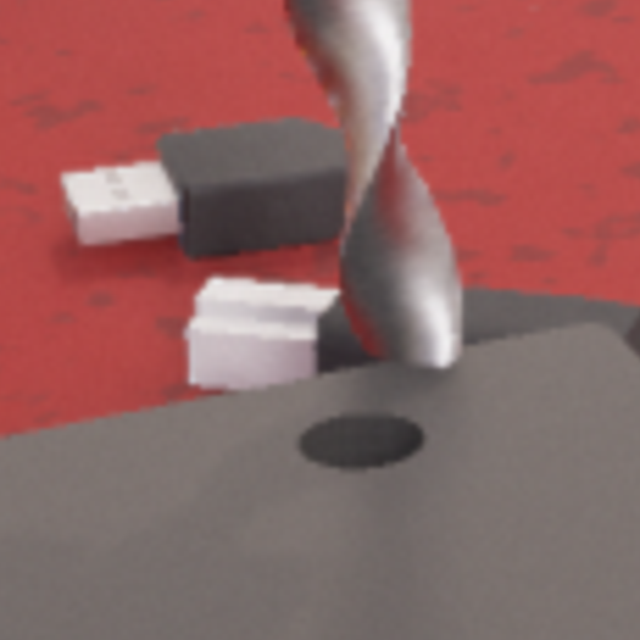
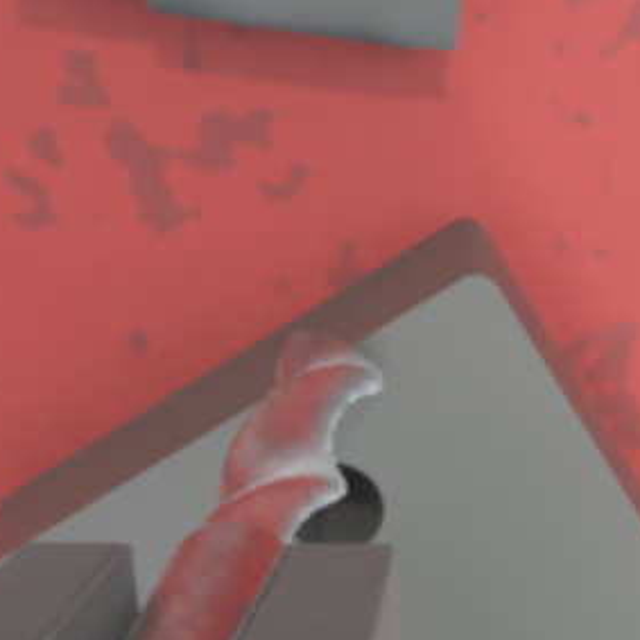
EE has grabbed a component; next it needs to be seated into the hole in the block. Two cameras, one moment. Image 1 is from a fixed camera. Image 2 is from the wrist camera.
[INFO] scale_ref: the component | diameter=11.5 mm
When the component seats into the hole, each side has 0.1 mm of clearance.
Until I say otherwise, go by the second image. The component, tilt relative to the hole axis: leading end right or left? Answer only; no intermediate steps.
right
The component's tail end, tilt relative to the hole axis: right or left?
left
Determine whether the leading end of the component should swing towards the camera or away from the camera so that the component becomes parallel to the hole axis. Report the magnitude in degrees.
away, 1°
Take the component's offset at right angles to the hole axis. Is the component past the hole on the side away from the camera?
No
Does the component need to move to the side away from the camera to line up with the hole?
Yes
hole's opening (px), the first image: [361, 440]
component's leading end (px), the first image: [411, 351]
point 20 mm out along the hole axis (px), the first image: [349, 240]
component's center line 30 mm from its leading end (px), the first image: [357, 58]
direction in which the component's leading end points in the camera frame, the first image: [0.16, 0.91, 0.39]
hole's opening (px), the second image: [333, 509]
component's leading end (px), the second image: [334, 362]
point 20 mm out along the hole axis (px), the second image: [329, 587]
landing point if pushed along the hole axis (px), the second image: [335, 360]
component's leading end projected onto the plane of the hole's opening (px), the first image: [412, 358]
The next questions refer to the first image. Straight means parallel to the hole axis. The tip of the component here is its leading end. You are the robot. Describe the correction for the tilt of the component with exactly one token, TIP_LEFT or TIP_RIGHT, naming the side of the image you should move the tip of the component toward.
TIP_LEFT
